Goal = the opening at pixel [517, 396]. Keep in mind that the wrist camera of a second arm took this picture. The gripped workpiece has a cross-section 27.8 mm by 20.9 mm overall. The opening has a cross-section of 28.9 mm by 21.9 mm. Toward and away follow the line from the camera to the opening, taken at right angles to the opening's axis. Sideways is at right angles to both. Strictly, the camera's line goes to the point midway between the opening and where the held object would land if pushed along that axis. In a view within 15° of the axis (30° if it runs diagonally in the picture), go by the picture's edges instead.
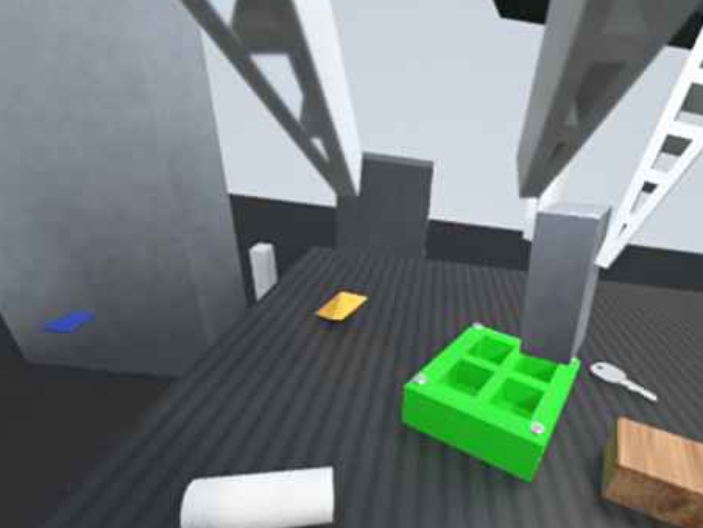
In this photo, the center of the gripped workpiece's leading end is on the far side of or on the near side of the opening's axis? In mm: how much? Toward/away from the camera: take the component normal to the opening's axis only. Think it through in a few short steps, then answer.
Leading end at x=552, y=346, opening at x=517, y=396
Gap along the axis ≈ 37.4 mm
Pushed straight in, it lands at x=531, y=412
Its miss has a component of 10.9 px to the near side
Scale that way ≈ 1.2 px/mm
Offset = 10.9 / 1.2 = 9.1 mm
Final answer: near side, 9.1 mm

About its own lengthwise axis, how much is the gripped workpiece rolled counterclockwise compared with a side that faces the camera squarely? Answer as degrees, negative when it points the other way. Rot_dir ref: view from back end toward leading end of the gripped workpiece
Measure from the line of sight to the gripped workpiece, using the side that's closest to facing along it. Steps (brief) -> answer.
Across its leading end, its midline runs from x=528, y=340 to x=576, y=352
Square to the camera, that would run from x=527, y=342 to x=577, y=350
So it's rolled about 11° clockwise
Final answer: -11

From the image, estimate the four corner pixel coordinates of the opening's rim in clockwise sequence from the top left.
x=507, y=376, x=546, y=390, x=530, y=421, x=487, y=403

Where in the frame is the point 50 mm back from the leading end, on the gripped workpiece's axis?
x=573, y=225

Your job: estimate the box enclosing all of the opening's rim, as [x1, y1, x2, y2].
[487, 376, 546, 421]
